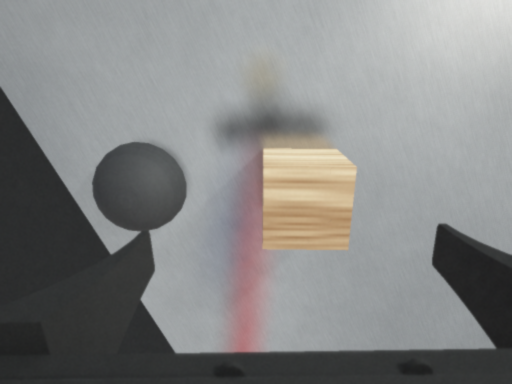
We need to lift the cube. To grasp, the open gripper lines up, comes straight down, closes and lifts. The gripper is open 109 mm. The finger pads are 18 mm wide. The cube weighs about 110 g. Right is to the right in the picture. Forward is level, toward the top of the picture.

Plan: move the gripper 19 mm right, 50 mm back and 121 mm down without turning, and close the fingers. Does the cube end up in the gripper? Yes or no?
Yes

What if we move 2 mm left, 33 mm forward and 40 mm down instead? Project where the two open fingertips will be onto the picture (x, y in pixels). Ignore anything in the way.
(167, 147) and (399, 140)

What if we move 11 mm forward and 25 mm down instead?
(168, 201) and (412, 195)

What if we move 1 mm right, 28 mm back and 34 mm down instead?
(180, 267) and (394, 262)
